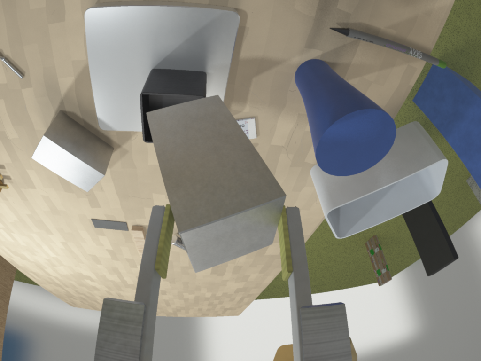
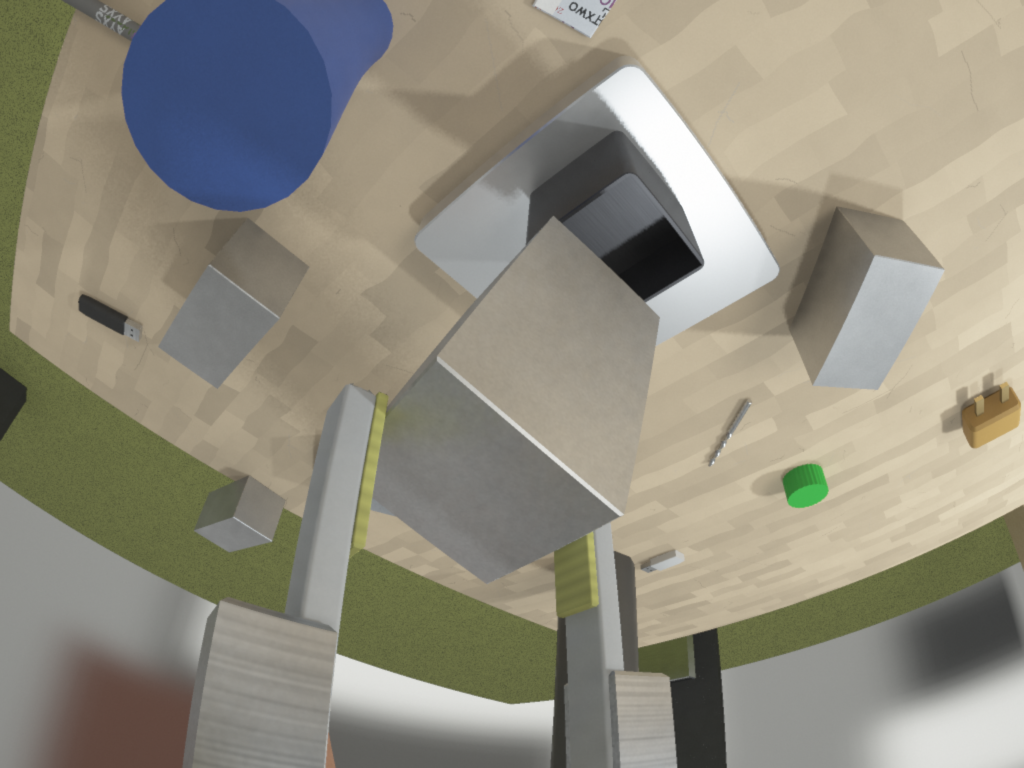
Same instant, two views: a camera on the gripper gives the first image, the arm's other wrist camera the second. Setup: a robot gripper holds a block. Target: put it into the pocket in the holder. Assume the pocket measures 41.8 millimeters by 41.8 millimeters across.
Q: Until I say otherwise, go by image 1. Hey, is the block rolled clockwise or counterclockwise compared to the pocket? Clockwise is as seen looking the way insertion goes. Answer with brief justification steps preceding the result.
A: Across its tip, its midline runs from [154, 140] to [218, 123]
Matched to the pocket, that would run from [153, 135] to [218, 127]
So it's rolled about 10° counterclockwise
Answer: Counterclockwise
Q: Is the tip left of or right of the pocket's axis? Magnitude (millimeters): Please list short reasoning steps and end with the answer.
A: Tip at [186, 131], pocket at [171, 120]
Gap along the axis ≈ 29.1 mm
Pushed straight in, it lands at [189, 104]
Its miss has a component of 15.1 px right
Scale that way ≈ 1.44 px/mm
Offset = 15.1 / 1.44 = 10.5 mm
Answer: Right, 10.5 mm
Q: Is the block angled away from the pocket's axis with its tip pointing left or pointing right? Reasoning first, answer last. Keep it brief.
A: Tip at [186, 131]
50 mm back along its center line: [214, 195]
If it were straight, that would be at [181, 200]
The difference has a component of 32.3 px right
At about 2.19 px/mm, that's 32.3 / 2.19 = 14.7 mm
Its tail end leans asin(14.7 / 50) = 17° that way, so its tip points left
Answer: Left
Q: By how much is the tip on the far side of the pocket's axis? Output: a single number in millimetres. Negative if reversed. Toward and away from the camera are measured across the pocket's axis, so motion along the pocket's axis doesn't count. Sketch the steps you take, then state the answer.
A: Image 1: tip at [186, 131], pocket at [171, 120]
Image 2: tip at [560, 310], pocket at [617, 255]
Let g be the gap along the axis, d the offset away from image 1's camera, and s the offset to the right in image 1
s ≈ 10.5 mm
In image 1 it looks 4.6 mm out along the axis: 0.6 g + 0.8 d - 0.04 s = 4.6
In image 2 it looks 13.2 mm out along the axis: 0.55 g - 0.34 d - 0.76 s = 13.2
Solving: g = 29.0 mm, d = -15.4 mm
Answer: -15.4
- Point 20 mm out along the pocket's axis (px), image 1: [168, 139]
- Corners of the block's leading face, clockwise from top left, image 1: [147, 112], [217, 95], [219, 146], [161, 163]
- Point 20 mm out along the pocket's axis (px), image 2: [622, 291]
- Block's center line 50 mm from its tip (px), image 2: [507, 413]
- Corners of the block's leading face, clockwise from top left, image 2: [553, 217], [657, 316], [565, 390], [471, 307]
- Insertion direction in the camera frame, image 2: [0.07, -0.73, 0.68]
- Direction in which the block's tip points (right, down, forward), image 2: [0.31, -0.55, 0.78]
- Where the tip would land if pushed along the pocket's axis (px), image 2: [560, 256]
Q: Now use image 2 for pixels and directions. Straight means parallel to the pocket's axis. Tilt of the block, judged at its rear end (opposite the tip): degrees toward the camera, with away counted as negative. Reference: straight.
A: 13°
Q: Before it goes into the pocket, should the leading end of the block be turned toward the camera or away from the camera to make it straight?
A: toward
